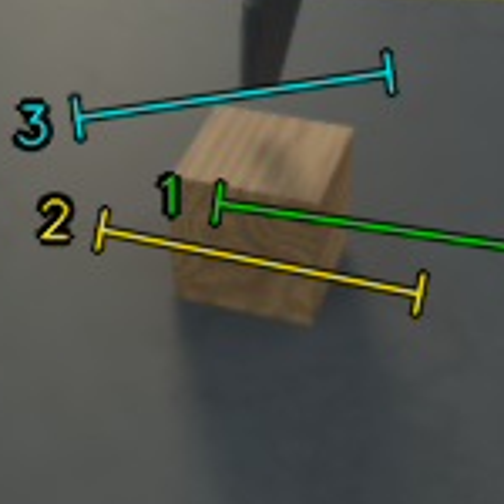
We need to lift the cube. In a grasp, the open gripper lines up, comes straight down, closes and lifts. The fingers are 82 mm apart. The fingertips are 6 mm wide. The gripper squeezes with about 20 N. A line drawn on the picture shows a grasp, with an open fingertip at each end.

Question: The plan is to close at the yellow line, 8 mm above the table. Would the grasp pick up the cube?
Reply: Yes.
